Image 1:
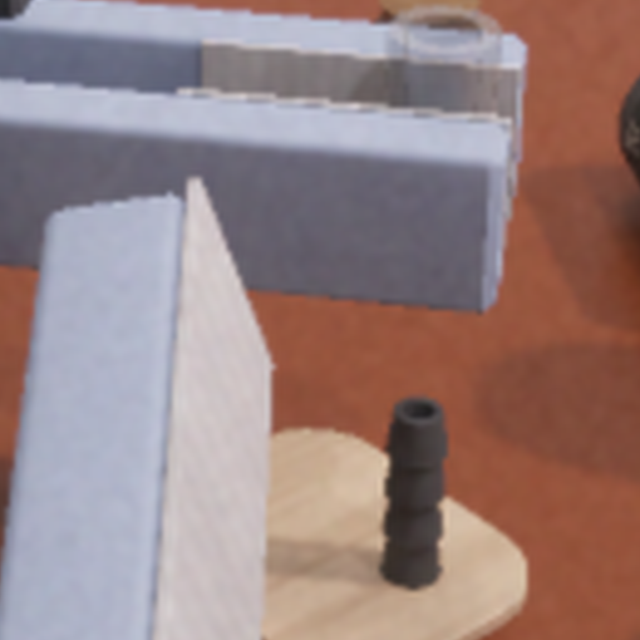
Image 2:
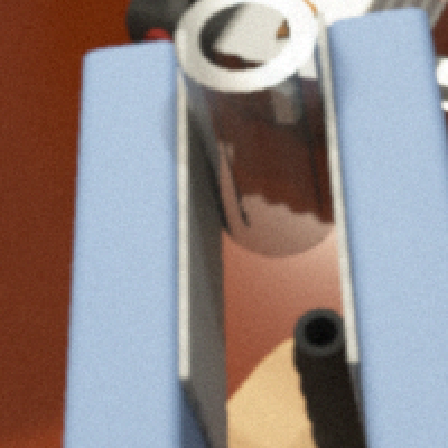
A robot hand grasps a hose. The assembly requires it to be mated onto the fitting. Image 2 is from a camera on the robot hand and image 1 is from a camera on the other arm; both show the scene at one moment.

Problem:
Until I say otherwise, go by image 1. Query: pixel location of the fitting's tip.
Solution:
[418, 410]
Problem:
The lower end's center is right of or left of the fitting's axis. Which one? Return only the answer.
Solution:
right
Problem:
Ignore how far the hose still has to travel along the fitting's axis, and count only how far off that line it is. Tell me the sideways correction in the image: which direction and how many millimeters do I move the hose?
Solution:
Left, 0.8 mm
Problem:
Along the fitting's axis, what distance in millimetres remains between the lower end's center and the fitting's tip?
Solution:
24.3 mm
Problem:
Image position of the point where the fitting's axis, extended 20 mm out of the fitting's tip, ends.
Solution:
[425, 269]
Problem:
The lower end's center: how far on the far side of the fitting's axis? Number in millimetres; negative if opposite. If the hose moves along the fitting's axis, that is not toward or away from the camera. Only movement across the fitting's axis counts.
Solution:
1.2
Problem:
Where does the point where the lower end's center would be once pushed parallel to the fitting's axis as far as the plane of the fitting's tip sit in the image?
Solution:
[425, 405]
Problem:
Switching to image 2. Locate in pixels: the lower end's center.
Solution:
[280, 205]
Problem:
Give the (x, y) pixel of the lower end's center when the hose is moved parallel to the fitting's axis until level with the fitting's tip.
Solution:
[309, 327]
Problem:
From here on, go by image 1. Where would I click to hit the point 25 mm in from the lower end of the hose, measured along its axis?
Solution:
[444, 39]
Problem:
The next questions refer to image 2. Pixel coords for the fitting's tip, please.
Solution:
[320, 331]
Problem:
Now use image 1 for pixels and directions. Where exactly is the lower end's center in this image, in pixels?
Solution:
[434, 232]
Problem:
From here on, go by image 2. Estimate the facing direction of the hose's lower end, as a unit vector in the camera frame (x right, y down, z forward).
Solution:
[0.19, 0.66, 0.73]
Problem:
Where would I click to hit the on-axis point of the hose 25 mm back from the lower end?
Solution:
[246, 44]
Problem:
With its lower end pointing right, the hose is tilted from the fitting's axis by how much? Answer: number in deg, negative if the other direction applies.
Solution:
-1
